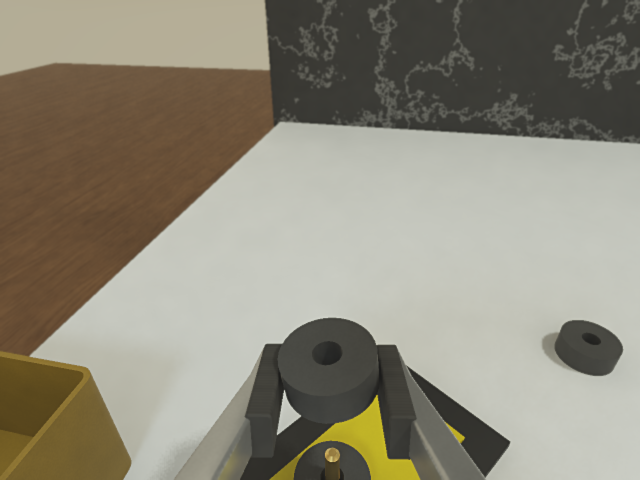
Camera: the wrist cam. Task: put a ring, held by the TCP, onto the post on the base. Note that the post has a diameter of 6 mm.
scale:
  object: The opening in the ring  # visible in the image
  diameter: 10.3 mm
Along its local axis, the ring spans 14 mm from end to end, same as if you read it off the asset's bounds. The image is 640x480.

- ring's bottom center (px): (331, 380)
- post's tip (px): (332, 452)
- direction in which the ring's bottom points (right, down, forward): [0.12, 0.83, 0.54]
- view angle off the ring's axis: 39°
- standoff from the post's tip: 43.6 mm
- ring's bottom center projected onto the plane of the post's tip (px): (331, 451)

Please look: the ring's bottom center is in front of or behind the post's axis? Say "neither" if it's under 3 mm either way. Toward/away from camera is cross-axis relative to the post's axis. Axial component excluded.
neither

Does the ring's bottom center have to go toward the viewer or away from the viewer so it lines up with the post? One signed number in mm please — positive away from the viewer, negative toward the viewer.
-0.6

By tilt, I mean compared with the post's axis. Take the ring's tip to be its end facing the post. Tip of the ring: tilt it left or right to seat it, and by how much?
Left by 6°

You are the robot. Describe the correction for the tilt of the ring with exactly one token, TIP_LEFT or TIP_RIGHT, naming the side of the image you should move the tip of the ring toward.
TIP_LEFT
